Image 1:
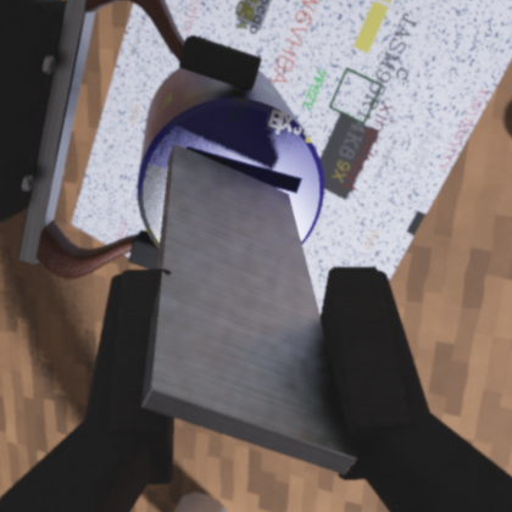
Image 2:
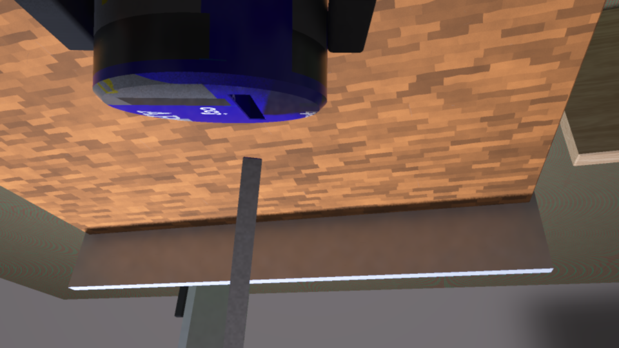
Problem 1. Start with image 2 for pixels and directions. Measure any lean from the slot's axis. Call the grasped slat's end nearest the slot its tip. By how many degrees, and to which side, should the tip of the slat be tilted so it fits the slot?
5° to the left
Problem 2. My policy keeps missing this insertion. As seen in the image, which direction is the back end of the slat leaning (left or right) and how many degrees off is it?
Left, 5 degrees
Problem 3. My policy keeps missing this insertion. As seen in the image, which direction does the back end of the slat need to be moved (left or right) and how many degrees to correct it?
Right, 5 degrees
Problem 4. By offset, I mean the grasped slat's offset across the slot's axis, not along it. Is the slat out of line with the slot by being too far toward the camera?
Yes
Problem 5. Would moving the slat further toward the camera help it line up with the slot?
No
